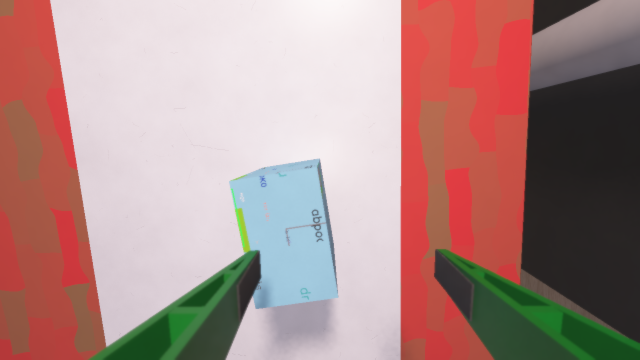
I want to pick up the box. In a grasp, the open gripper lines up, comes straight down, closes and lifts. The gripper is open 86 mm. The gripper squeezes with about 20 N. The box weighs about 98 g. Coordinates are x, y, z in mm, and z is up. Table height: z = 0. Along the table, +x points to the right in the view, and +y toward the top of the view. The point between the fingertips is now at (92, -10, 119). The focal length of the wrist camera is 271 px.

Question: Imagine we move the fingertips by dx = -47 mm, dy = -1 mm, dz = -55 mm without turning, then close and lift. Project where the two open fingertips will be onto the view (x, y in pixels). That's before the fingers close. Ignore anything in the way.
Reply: (212, 229) and (334, 228)

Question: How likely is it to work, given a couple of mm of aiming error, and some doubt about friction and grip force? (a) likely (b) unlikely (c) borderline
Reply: a

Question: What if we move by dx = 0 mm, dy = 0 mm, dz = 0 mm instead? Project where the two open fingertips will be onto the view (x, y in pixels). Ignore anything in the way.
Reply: (260, 264) and (434, 263)

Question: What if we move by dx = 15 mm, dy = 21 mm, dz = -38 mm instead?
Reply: (298, 205) and (437, 204)

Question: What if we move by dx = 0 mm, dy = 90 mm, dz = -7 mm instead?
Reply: (258, 80) and (439, 76)

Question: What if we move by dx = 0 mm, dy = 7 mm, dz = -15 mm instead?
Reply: (267, 240) and (424, 238)
